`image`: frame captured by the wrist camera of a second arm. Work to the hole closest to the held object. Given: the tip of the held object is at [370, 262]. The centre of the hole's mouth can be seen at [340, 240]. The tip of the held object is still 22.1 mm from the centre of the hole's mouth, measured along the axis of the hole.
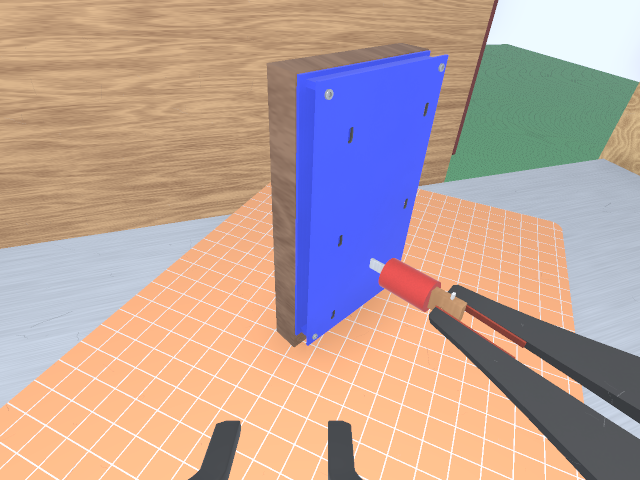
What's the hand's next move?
Tilt the held object's rear end 3 deg down in the image, pivoting on its tip. Turn it 2 deg counterclockwise, as seen from its rear end. Shift the held object 1 mm up in the image and 2 mm towards the camera. Then slide it straight in.
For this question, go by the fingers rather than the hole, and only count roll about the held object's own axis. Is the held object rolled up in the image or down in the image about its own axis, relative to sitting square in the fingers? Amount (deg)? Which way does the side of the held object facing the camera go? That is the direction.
Can't tell exactly from this view: somewhere between 44 deg up and 3 deg up. A closer look or another angle would help.
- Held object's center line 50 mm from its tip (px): [456, 310]
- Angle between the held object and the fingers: 4 deg
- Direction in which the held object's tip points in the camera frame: [-0.72, -0.42, 0.55]
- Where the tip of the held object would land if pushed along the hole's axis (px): [340, 243]
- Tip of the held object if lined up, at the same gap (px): [370, 260]
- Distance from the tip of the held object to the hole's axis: 2 mm
